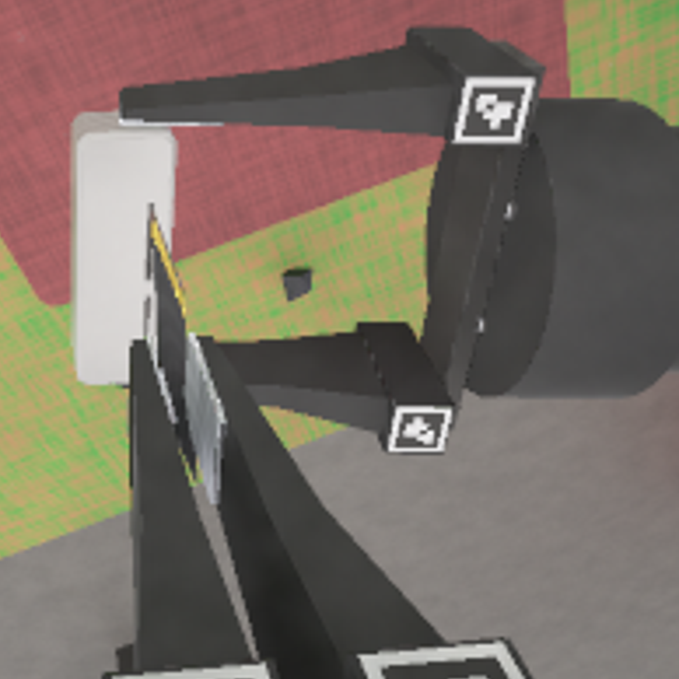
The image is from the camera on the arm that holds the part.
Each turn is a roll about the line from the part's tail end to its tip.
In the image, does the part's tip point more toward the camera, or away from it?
away
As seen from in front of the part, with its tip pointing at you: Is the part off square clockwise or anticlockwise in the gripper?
clockwise
